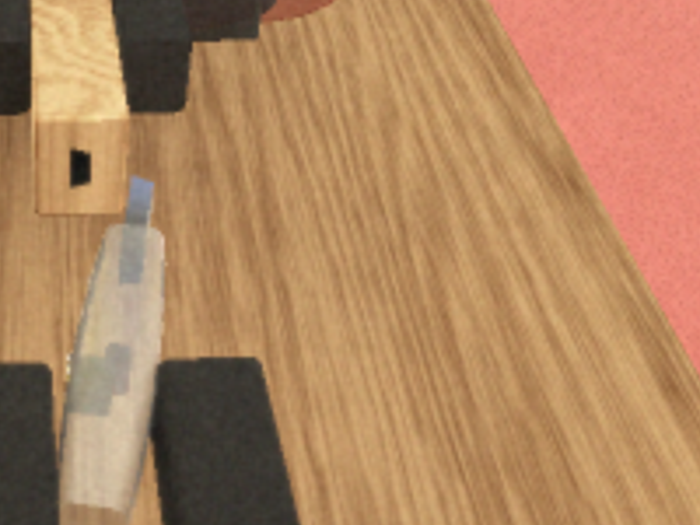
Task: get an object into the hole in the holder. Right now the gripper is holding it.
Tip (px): (142, 195)
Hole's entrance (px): (80, 168)
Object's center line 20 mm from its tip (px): (123, 317)
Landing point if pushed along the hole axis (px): (131, 125)
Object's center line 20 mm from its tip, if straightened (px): (158, 304)
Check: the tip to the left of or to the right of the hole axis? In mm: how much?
7 mm right
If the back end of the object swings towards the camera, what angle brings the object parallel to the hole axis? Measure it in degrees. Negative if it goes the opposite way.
5.5
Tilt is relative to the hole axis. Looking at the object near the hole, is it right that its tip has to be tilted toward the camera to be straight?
No
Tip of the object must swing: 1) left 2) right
1
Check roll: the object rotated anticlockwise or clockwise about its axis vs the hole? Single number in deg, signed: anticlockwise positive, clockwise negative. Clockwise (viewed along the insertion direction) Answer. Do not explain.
1.2
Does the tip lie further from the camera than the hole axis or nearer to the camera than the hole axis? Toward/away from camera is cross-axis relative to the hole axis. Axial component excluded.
Nearer
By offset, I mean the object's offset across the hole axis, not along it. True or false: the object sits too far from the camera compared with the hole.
False
